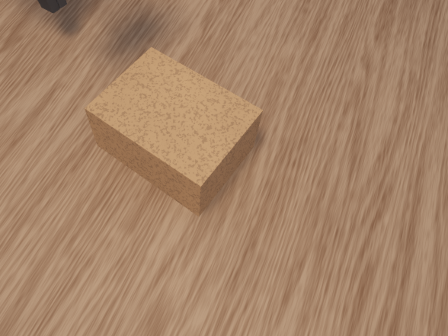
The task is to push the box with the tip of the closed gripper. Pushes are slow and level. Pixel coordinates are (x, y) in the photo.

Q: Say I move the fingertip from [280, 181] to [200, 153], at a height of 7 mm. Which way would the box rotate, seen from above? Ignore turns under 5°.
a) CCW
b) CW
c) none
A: c
